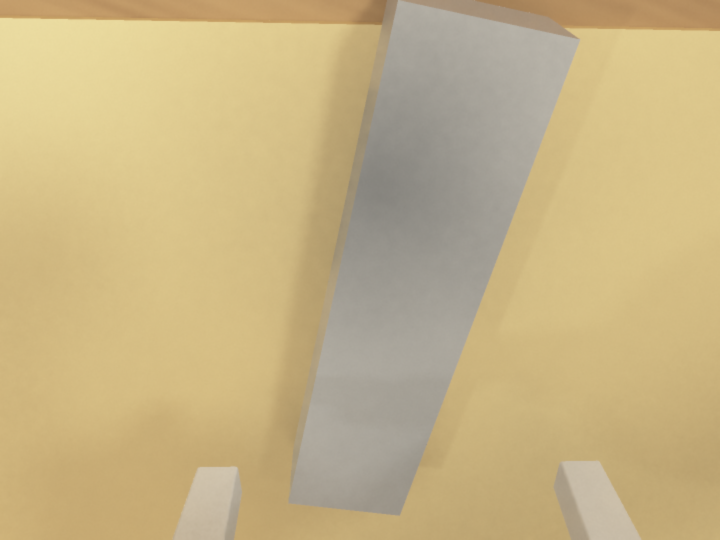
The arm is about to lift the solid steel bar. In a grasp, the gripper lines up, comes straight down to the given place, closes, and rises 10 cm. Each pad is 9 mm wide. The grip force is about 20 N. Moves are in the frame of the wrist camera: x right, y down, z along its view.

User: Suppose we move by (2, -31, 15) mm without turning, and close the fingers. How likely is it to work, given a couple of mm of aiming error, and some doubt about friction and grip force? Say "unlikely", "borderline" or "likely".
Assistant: unlikely

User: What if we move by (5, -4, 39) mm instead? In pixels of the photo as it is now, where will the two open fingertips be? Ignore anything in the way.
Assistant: (282, 418) and (528, 414)

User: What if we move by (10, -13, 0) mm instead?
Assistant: (283, 423) and (599, 418)

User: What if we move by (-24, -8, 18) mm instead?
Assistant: (159, 423) and (439, 418)

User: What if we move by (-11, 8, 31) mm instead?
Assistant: (222, 472) and (481, 467)
